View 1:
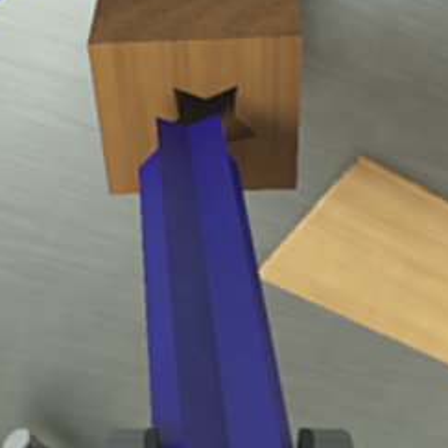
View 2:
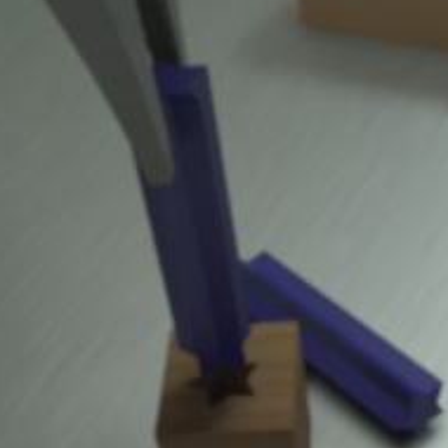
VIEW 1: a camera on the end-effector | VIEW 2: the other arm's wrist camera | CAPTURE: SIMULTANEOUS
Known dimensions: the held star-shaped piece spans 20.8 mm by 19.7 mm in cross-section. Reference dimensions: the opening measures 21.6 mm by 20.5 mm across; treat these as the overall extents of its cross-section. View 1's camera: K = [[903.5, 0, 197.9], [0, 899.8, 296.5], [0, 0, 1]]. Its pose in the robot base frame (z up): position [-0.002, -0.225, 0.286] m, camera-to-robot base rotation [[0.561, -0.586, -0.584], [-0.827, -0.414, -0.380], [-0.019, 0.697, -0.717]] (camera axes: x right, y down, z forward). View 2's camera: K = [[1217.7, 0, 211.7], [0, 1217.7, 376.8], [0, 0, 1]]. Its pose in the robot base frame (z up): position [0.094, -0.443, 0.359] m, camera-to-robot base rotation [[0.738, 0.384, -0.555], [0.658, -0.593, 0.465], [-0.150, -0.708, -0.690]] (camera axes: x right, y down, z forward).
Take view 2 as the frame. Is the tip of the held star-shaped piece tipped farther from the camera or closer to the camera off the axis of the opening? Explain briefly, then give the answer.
Tip at (218, 351)
50 mm back along its center line: (191, 218)
If it were straight, that would be at (188, 206)
The difference has a component of 12.2 px closer to the camera
At about 2.4 px/mm, that's 12.2 / 2.4 = 5.1 mm
Its rear end leans asin(5.1 / 50) = 6° that way, so its tip points farther from the camera
So: farther

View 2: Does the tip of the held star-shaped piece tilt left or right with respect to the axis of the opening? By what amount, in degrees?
0 degrees

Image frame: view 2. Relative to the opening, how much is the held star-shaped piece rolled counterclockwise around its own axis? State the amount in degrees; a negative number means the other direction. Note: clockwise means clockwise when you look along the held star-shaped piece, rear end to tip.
-3

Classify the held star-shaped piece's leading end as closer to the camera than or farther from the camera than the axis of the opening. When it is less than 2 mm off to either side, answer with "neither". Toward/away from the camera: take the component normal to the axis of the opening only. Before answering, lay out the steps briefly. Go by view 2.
View 2: tip at (218, 351), opening at (225, 380)
View 1: tip at (187, 149), opening at (207, 124)
Let g be the gap along the axis, d the offset away from view 2's camera, and s the offset to the right in view 2
s ≈ -0.3 mm
In view 2 it looks 8.2 mm out along the axis: 0.72 g + 0.69 d = 8.2
In view 1 it looks -3.9 mm across the axis (right is positive): -0.96 d - 0.27 s = -3.9
Solving: g = 7.4 mm, d = 4.1 mm
So: farther
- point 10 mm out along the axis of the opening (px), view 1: (206, 151)
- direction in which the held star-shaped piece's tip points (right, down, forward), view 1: [-0.08, -0.67, 0.73]
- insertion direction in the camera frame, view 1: [0.02, -0.70, 0.72]
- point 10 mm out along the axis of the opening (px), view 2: (219, 354)
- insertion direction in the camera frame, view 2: [0.15, 0.71, 0.69]
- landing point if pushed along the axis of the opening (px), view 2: (222, 370)
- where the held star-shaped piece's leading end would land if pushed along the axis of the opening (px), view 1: (188, 129)

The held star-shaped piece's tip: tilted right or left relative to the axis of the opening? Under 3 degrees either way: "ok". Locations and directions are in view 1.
left

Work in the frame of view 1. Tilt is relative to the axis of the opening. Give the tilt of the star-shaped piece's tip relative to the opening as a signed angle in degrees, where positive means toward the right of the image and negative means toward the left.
-6°
